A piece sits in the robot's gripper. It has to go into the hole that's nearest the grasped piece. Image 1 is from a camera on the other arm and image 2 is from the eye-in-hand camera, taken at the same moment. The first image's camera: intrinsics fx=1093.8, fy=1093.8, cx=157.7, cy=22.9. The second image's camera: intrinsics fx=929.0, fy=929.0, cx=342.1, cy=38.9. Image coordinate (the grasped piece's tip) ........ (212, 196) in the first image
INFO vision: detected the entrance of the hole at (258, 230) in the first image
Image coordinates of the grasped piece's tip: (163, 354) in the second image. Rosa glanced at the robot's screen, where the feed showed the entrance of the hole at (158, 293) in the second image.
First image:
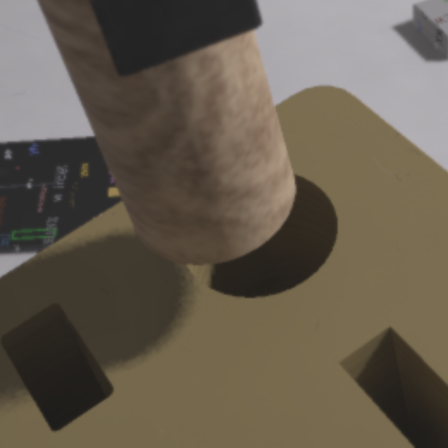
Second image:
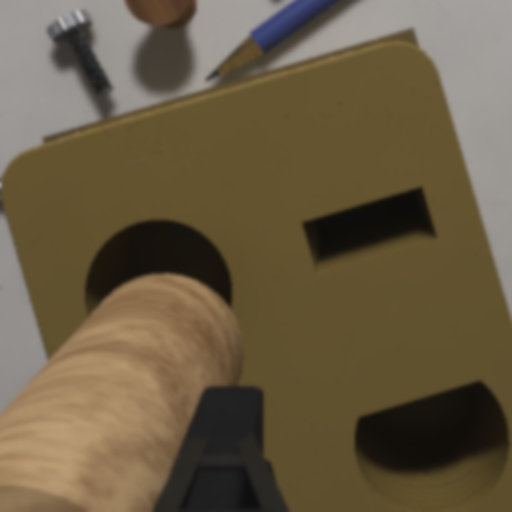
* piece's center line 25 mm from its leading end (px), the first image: (174, 88)
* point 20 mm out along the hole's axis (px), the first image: (236, 155)
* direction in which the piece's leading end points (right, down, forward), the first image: [0.26, 0.75, 0.61]
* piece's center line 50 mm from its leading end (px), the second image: (82, 496)
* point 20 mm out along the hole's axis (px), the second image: (136, 324)
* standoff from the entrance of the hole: 17.0 mm
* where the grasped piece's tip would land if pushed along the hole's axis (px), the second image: (179, 325)
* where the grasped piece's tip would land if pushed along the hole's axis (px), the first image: (232, 259)
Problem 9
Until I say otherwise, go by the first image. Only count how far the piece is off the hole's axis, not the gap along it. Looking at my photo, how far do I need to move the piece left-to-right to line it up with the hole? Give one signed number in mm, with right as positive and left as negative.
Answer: +5.8 mm
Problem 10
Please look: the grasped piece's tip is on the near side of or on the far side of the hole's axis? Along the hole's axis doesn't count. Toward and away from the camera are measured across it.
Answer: near side
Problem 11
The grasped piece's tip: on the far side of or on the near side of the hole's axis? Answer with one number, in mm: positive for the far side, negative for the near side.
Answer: -4.4
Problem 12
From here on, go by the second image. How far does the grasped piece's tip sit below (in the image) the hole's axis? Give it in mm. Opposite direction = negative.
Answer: 6.1
